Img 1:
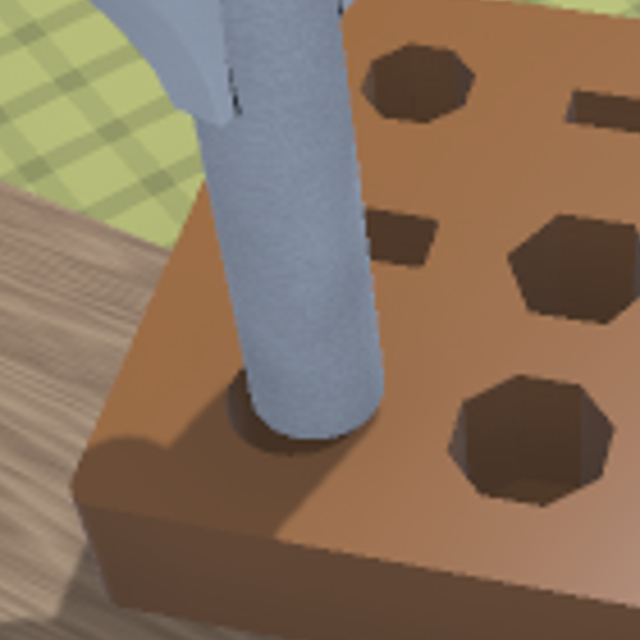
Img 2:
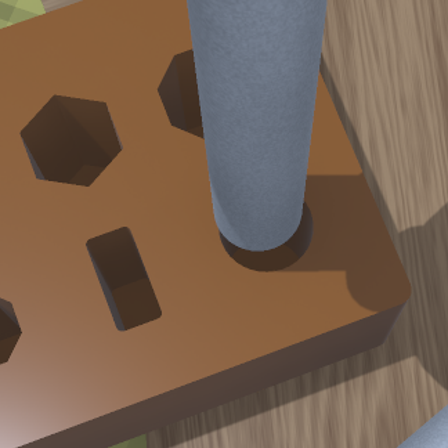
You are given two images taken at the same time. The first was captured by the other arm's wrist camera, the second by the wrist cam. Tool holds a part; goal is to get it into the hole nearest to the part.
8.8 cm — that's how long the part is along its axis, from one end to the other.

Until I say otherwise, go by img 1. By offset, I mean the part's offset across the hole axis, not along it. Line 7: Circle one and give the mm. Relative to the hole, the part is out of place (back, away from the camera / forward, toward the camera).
Forward, toward the camera, 1 mm
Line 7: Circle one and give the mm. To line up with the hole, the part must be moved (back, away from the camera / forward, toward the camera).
Back, away from the camera, 1 mm
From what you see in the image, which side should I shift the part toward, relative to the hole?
The left
